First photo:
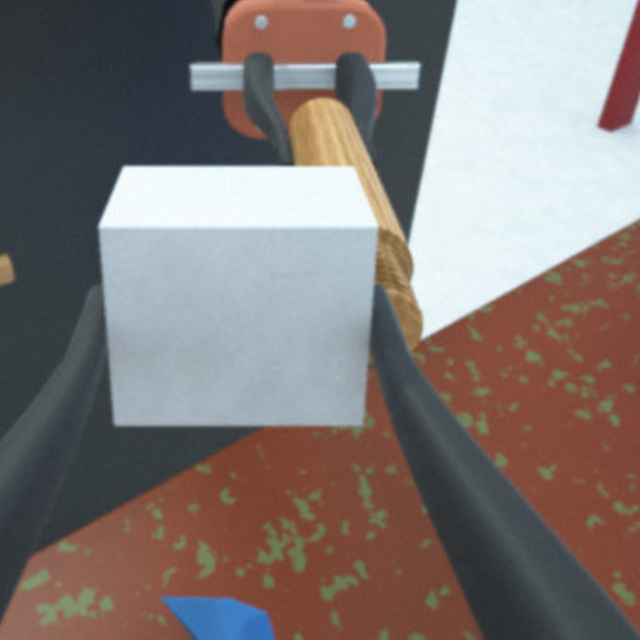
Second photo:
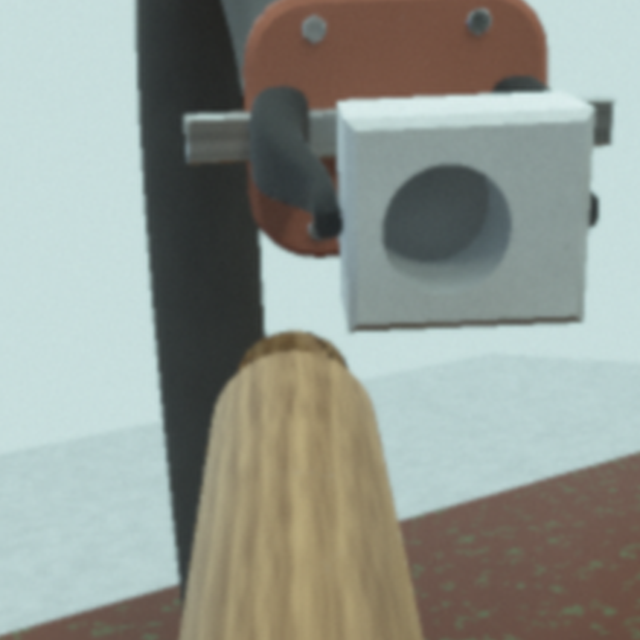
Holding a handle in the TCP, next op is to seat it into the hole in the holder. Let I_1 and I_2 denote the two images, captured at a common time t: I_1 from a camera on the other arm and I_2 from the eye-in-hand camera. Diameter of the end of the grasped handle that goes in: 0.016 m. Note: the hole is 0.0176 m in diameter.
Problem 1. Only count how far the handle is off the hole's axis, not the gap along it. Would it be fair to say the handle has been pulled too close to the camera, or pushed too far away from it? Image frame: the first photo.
pushed
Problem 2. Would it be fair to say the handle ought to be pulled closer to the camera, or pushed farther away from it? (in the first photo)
pulled
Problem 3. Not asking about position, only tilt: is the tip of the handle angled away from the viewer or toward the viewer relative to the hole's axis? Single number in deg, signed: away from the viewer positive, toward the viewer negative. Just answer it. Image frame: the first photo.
1
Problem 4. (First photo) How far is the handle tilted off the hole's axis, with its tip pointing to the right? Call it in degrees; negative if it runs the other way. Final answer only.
-1
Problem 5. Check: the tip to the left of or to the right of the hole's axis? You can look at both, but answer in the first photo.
Right
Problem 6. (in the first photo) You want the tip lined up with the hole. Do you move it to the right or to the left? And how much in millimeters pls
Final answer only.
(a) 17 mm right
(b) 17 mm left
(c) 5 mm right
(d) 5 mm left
b
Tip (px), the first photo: (380, 329)
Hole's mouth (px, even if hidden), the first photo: (257, 255)
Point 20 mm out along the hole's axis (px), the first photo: (255, 205)
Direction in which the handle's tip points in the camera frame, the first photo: [-0.01, 0.40, -0.91]
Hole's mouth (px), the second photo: (446, 230)
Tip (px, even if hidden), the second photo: (293, 385)
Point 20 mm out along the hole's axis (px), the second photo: (466, 262)
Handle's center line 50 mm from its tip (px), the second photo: (297, 521)
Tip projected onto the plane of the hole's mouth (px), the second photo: (292, 367)
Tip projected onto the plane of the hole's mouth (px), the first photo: (389, 357)
